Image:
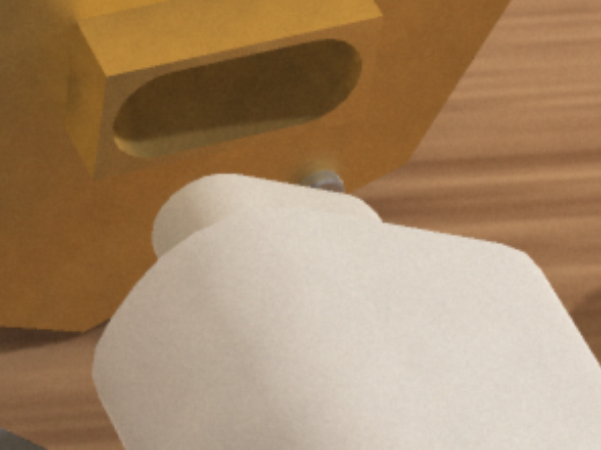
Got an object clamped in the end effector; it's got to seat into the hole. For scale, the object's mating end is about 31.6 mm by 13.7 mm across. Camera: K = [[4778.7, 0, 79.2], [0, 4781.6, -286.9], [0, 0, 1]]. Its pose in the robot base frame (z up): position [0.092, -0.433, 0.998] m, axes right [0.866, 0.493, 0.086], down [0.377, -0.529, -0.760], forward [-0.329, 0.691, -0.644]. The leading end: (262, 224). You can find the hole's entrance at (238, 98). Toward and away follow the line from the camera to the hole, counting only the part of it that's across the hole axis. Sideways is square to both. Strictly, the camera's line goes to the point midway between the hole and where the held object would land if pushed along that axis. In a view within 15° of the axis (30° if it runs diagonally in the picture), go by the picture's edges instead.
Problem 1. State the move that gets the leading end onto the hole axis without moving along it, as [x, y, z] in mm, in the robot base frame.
[2.2, 2.8, 3.7]
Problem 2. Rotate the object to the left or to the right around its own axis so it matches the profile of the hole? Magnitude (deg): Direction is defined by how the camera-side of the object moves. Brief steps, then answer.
Across its leading end, its midline runs from (232, 264) to (291, 184)
Matched to the hole, that would run from (255, 263) to (268, 185)
So it's rolled about 28° to the right
So: 28 degrees left
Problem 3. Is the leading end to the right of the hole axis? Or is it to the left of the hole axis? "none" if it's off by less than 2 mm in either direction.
Left
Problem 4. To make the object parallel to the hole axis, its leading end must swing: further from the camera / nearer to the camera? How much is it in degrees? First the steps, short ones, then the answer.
If it were straight, the object would be seen about 53° from end-on
It's seen about 53° from end-on
Its rear end leans 53 - 53 = 0°
So: 0 degrees
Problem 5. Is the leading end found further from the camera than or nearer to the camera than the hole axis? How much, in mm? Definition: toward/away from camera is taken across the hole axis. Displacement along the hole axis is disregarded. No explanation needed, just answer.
1.7 mm further
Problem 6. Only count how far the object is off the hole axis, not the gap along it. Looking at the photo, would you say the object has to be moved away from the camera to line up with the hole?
No
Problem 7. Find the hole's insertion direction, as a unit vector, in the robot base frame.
[-0.78, 0.62, 0.00]
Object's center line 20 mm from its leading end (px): (332, 349)
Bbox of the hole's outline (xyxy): [113, 39, 361, 157]
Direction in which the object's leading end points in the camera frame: [-0.37, -0.62, 0.69]
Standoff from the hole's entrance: 16.4 mm
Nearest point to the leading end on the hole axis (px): (294, 195)
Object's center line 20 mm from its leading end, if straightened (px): (332, 349)
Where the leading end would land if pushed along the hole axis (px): (207, 126)
